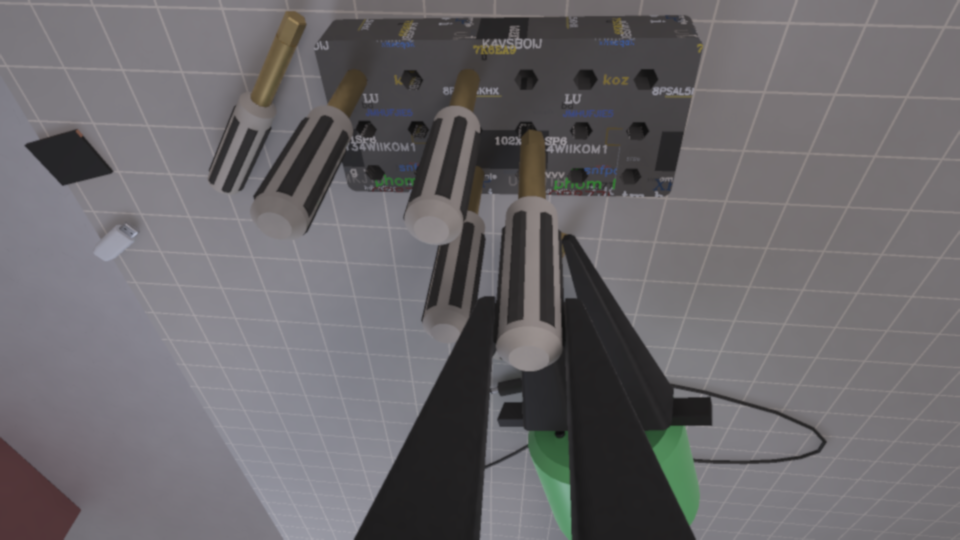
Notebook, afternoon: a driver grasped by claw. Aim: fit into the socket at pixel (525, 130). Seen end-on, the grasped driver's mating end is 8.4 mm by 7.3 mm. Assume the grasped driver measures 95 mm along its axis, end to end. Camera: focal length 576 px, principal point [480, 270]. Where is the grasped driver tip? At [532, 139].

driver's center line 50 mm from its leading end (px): [531, 230]
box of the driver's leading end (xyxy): [523, 130, 542, 147]
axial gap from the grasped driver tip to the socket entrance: 21.3 mm
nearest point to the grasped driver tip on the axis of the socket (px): [523, 161]
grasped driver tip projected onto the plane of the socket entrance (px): [534, 109]

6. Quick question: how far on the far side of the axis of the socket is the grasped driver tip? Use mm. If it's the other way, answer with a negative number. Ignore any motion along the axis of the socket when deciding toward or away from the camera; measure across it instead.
-9.0

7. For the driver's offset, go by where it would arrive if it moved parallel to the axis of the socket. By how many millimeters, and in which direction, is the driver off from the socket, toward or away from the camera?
9.0 mm toward the camera

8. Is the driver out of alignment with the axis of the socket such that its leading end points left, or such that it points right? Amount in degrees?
left, 1°

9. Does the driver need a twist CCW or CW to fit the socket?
It needs an 11° twist CCW.

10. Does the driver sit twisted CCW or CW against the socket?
It sits twisted 11° CW.
